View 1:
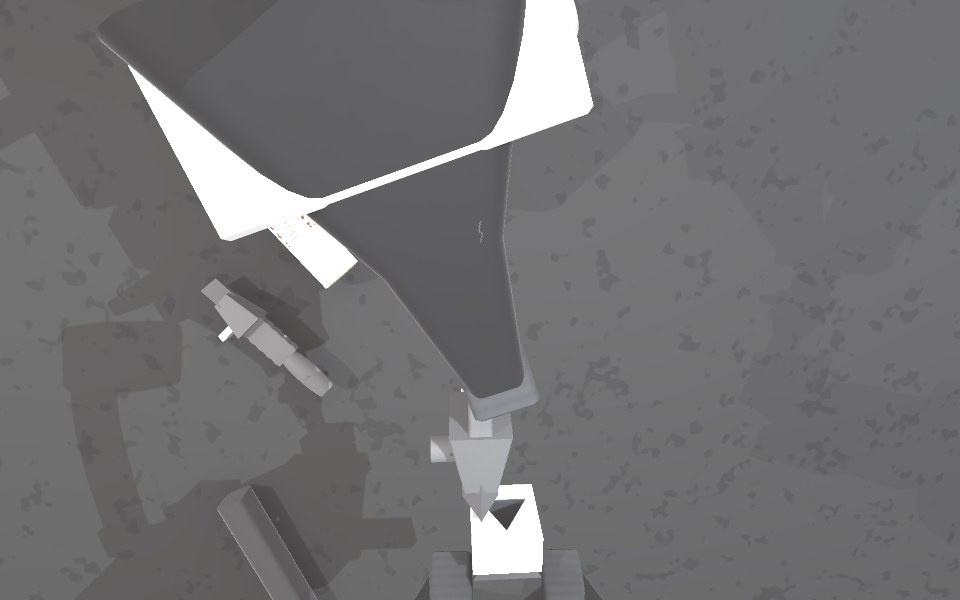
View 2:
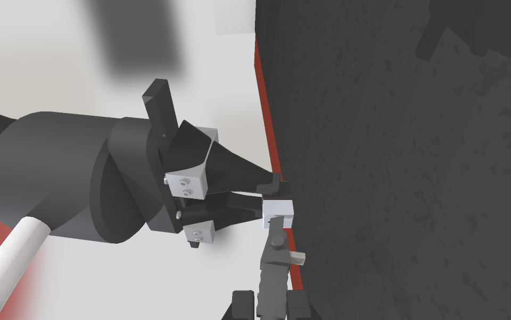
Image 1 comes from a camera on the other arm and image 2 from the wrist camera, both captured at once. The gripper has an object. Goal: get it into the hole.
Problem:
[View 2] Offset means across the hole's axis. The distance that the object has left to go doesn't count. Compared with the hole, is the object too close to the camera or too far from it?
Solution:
Too close

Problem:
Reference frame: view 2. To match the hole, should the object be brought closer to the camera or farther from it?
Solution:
Farther

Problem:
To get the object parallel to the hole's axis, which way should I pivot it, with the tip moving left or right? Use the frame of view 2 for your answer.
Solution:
left
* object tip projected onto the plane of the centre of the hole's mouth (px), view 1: (480, 509)
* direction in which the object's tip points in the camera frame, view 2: [0.14, -0.71, 0.69]
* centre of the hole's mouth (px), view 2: (277, 221)
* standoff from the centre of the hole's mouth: 1.4 mm
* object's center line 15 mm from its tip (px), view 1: (480, 453)

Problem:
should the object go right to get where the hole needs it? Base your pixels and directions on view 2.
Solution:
no

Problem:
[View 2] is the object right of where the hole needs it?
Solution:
yes
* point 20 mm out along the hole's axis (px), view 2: (280, 258)
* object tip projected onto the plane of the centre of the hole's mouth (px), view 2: (278, 216)
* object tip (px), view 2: (279, 219)

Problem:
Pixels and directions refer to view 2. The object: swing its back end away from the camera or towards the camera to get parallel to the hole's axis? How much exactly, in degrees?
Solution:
1° away
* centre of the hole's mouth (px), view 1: (504, 509)
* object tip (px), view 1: (480, 504)
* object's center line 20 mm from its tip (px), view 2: (275, 255)
